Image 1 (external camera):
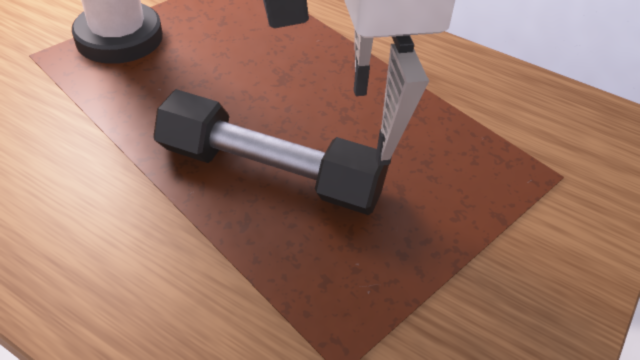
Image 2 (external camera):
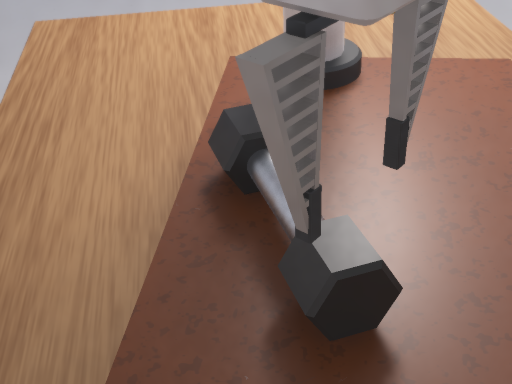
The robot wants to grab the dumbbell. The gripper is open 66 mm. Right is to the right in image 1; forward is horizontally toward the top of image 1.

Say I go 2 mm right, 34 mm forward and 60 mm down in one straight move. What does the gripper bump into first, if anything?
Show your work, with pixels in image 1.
Path of the gripper's tip: (370, 125) to (363, 150)
Height above the table: 81 mm to 21 mm
After 39 mm, a finger hits the dumbbell at (371, 171).
Answer: The dumbbell
